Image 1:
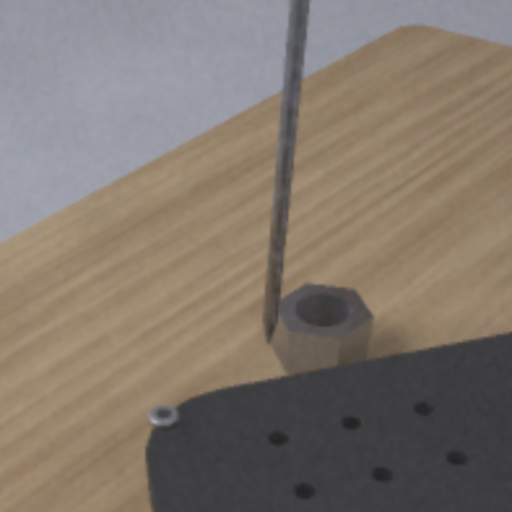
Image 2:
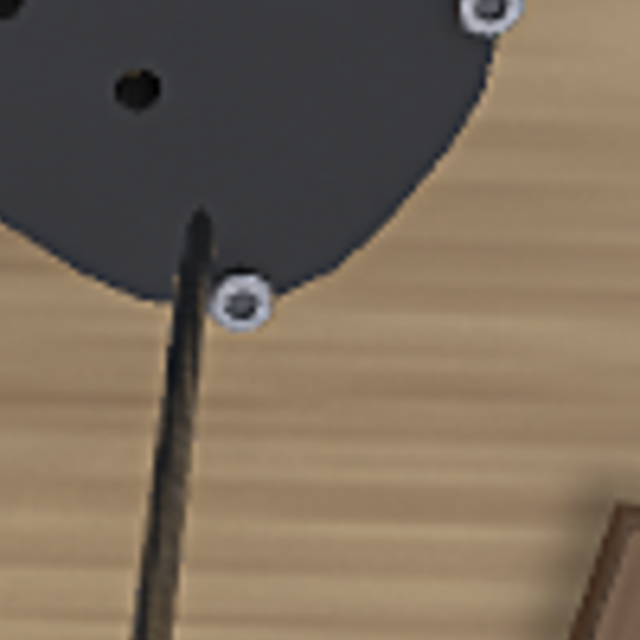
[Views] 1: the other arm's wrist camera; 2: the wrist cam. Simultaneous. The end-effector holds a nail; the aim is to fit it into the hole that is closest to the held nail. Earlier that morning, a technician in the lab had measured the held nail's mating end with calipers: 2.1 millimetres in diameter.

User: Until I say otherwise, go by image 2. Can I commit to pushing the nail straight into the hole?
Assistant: No. Swing the nail's back end 10° right and 2° to the near side, pivoting on its tip. Shift the nail 2.8 mm left and 1.8 mm to the near side. Then guide it straight in.
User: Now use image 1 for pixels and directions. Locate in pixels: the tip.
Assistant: [268, 343]
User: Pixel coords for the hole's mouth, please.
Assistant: [278, 437]
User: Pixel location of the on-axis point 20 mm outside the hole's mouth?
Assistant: [288, 322]
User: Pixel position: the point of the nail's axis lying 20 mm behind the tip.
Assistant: [283, 183]
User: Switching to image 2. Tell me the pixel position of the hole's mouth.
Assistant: [137, 90]
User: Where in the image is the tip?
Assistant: [202, 209]
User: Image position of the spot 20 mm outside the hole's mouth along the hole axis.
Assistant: [159, 207]
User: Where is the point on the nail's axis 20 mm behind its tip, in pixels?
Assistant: [182, 379]
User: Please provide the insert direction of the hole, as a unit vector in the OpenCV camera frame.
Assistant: [-0.01, -0.32, 0.95]
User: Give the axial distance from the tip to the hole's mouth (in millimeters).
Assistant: 17.9
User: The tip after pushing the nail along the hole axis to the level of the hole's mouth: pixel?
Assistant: [178, 104]
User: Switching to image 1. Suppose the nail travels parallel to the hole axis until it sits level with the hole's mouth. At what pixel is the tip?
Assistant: [261, 444]
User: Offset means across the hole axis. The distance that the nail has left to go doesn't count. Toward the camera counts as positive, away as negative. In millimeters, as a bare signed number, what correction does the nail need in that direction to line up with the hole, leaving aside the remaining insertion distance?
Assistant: -2.0
